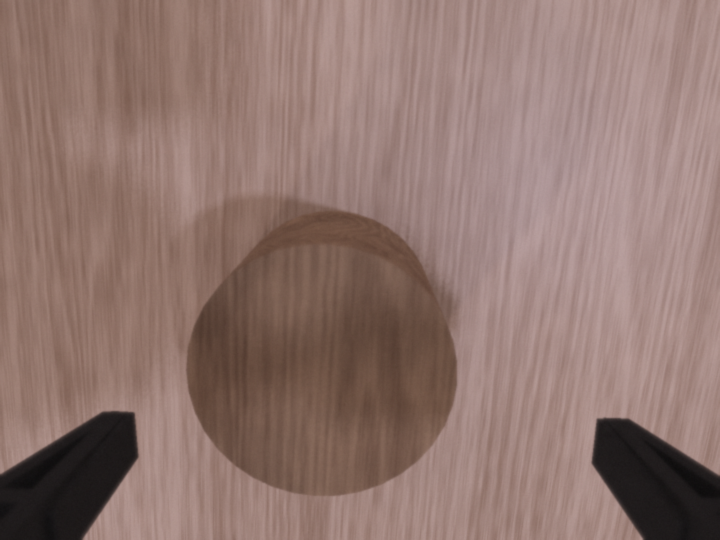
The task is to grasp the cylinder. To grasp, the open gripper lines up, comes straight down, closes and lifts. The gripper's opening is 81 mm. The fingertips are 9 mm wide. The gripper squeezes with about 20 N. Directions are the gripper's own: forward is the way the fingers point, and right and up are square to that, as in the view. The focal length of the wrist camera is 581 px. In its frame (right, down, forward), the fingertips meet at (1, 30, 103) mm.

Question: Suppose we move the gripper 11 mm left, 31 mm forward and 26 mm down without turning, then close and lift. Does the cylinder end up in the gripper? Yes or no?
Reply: No
